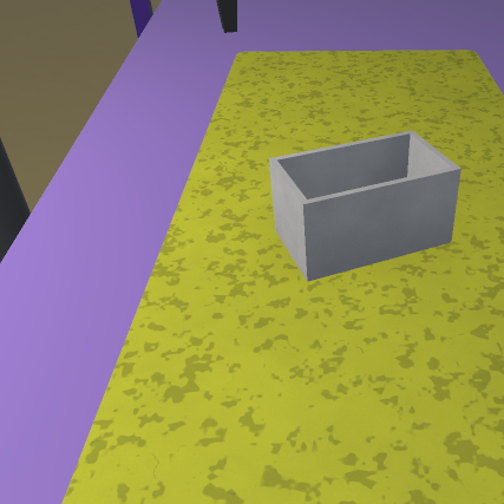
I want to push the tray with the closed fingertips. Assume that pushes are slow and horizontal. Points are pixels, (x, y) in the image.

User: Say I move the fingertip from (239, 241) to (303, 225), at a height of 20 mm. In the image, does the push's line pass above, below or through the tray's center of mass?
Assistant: Through it

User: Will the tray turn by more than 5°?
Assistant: No
